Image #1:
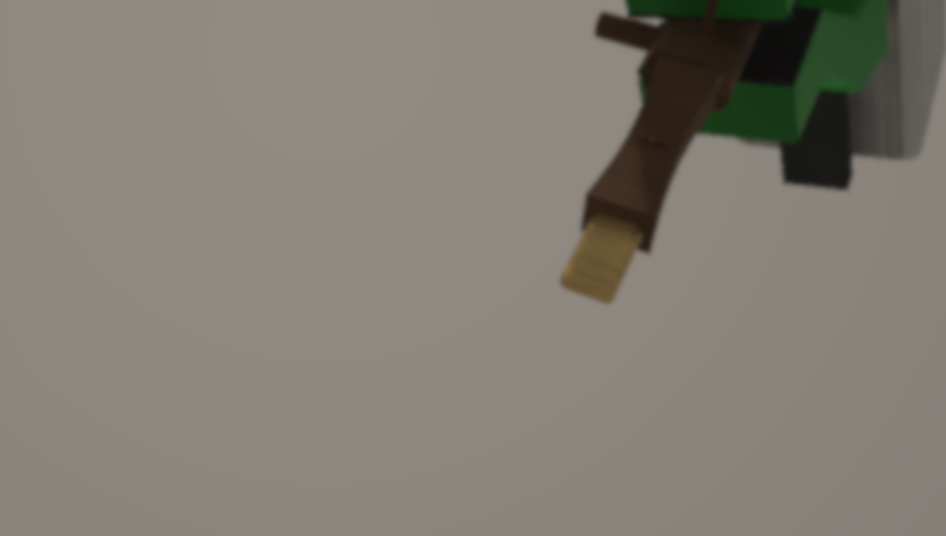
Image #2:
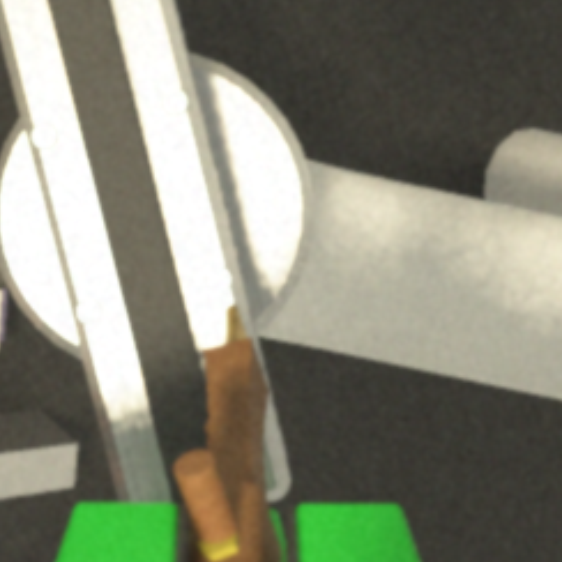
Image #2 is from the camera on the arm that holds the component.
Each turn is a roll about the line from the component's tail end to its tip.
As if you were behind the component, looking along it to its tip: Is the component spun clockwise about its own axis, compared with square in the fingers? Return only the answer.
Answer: No
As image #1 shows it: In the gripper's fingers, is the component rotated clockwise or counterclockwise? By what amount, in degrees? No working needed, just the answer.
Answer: 15.4 deg clockwise
